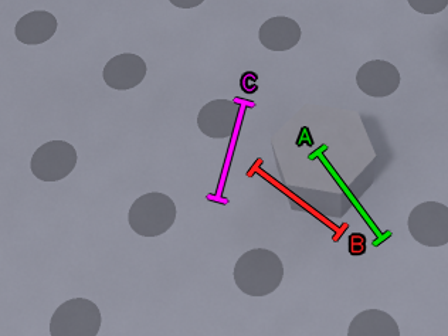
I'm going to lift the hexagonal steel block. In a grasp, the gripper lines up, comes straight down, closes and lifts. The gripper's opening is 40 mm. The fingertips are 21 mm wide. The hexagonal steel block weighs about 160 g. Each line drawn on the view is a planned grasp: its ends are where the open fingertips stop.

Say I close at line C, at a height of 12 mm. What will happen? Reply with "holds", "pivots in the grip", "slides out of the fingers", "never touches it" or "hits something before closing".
never touches it
